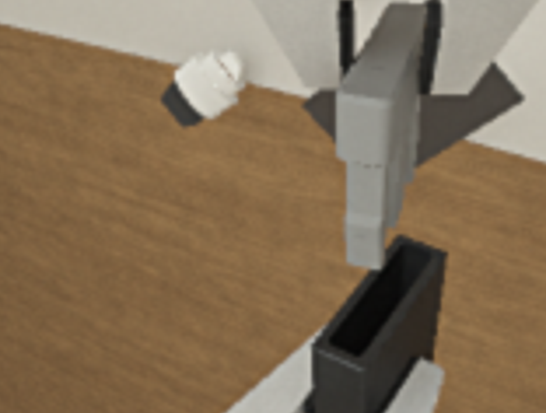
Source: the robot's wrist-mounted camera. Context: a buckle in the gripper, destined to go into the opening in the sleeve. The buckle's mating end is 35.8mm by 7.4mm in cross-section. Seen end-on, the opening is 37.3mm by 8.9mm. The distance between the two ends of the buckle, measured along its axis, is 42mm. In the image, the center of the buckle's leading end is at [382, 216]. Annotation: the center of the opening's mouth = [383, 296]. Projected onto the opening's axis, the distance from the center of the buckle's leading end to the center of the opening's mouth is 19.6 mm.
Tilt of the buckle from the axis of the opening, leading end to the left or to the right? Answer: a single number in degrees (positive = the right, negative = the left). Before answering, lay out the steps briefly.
Leading end at [382, 216]
30 mm back along its center line: [387, 99]
If it were straight, that would be at [387, 99]
The difference has a component of 0.0 px to the right
At about 5.19 px/mm, that's 0.0 / 5.19 = 0.0 mm
Its tail end leans asin(0.0 / 30) = 0° that way
=> 0
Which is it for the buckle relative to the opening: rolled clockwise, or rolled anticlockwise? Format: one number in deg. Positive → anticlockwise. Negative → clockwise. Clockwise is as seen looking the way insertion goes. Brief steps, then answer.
Across its leading end, its midline runs from [366, 213] to [398, 219]
Matched to the opening, that would run from [367, 210] to [397, 222]
So it's rolled about 14° anticlockwise
=> 14
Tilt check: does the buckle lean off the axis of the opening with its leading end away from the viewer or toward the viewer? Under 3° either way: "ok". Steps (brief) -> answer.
If it were straight, the buckle would be seen about 49° from end-on
It's seen about 49° from end-on
Its tail end leans 49 - 49 = 0°
=> ok
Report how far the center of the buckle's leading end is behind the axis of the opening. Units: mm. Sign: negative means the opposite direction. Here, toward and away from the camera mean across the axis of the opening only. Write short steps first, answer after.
Leading end at [382, 216], opening at [383, 296]
Gap along the axis ≈ 19.6 mm
Pushed straight in, it lands at [379, 279]
Its miss has a component of 16.1 px away from the viewer
Scale that way ≈ 3.13 px/mm
Offset = 16.1 / 3.13 = 5.1 mm
=> 5.1
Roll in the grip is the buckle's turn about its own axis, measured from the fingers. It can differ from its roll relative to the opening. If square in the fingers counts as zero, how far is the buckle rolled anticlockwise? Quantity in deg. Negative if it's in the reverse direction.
-13
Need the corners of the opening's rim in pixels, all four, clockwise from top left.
[402, 241], [435, 253], [360, 359], [324, 343]
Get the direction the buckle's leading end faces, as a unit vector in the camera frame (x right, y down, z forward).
[-0.02, 0.76, 0.64]
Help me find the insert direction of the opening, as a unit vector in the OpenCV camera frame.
[-0.02, 0.76, 0.64]
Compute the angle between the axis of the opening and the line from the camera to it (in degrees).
43°
